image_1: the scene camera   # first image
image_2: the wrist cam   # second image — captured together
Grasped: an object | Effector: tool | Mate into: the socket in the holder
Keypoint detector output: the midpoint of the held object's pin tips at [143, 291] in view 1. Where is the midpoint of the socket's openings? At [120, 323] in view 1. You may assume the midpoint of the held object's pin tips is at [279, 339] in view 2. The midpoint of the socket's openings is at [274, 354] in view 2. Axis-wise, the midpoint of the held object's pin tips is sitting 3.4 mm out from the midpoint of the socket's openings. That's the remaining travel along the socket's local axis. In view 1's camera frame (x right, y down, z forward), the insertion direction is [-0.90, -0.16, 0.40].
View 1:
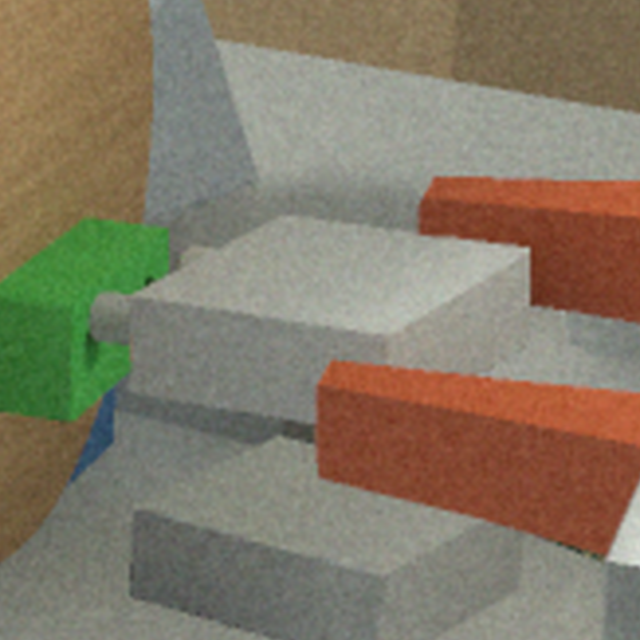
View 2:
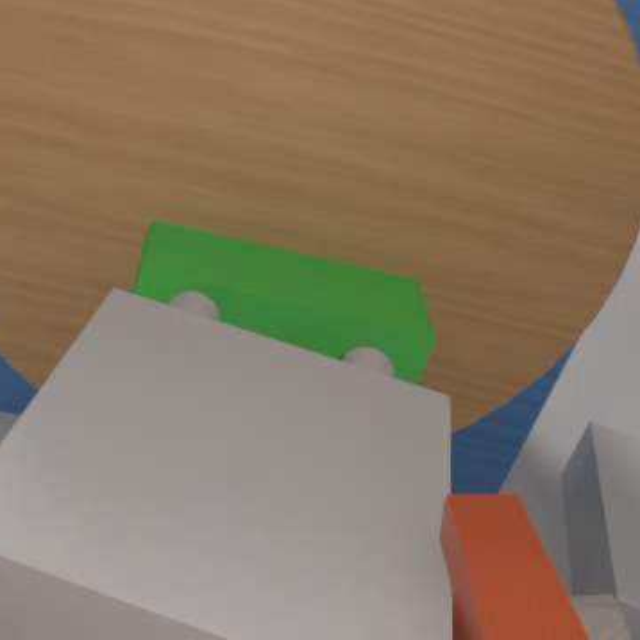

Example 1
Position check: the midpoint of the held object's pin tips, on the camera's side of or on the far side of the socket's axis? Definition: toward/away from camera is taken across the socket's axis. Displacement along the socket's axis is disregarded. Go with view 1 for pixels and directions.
camera's side
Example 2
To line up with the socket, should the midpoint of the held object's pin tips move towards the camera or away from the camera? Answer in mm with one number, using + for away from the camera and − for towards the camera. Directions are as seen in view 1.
2.4
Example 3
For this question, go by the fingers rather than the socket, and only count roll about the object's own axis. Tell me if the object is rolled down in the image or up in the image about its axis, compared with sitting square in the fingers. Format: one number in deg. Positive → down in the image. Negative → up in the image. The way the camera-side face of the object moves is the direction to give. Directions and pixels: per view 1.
-13
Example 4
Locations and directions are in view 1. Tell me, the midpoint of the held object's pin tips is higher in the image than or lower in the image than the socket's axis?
higher
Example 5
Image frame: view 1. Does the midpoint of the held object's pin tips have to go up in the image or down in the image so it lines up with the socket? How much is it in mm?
down, 4.7 mm
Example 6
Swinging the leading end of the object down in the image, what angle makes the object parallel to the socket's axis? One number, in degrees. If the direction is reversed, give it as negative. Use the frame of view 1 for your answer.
1
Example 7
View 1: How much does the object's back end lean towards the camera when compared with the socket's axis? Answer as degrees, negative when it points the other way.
13
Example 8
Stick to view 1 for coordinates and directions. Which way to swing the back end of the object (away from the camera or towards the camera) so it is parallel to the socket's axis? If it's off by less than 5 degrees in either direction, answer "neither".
away
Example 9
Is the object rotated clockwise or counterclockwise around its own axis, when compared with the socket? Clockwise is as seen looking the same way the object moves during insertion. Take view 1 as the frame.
counterclockwise
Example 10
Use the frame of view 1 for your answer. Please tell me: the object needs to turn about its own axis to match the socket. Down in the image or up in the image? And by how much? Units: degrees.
up, 2 degrees
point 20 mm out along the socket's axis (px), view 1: [257, 342]
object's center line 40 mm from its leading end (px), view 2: [199, 588]
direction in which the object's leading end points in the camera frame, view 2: [0.20, -0.30, 0.93]
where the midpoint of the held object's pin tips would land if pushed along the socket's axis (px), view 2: [279, 323]
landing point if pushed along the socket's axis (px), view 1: [120, 288]
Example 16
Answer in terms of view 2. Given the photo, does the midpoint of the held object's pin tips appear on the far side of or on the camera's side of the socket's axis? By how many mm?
camera's side, 5.2 mm
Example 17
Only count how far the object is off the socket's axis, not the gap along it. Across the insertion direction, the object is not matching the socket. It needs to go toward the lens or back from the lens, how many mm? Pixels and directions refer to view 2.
Back from the lens, 5.2 mm.
